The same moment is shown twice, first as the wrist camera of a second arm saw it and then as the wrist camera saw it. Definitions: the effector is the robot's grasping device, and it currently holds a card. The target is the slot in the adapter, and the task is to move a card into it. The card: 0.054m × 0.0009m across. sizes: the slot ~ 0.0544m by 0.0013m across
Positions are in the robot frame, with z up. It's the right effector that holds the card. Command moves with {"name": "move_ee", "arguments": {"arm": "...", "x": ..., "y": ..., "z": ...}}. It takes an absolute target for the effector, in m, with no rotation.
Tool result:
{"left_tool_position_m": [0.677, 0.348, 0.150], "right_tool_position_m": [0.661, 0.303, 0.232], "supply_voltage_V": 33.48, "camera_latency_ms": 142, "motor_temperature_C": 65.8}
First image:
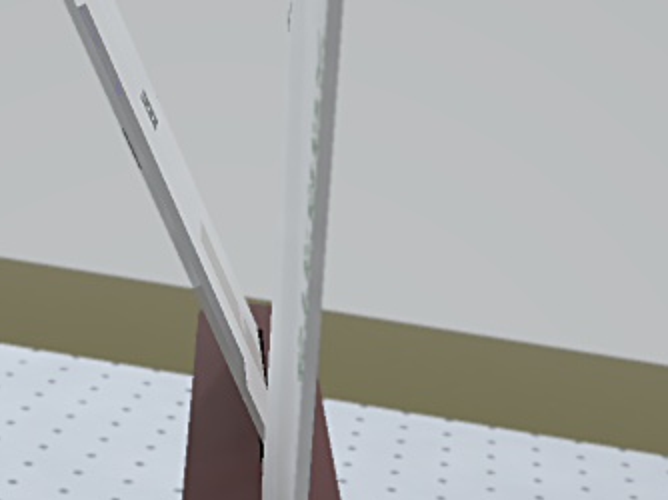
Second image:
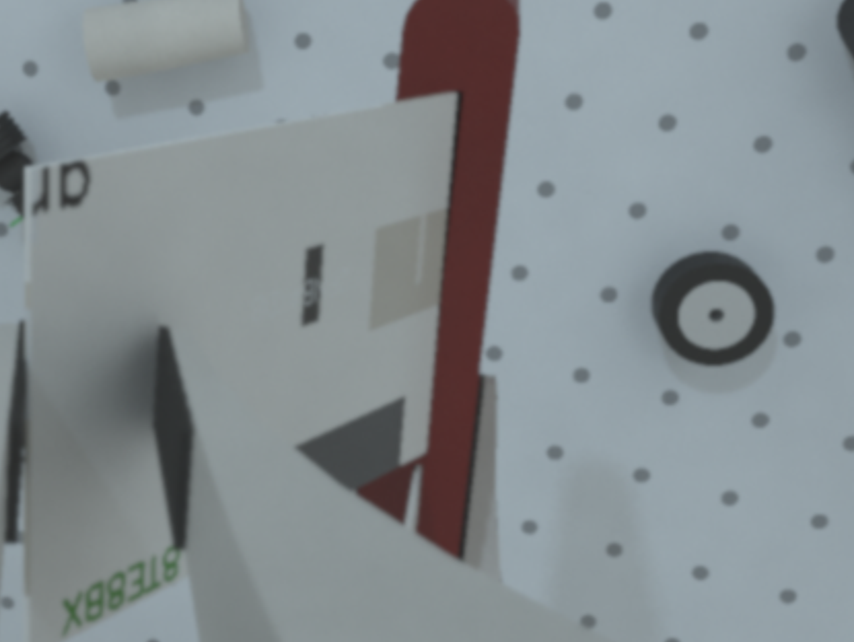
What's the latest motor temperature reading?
65.8 C
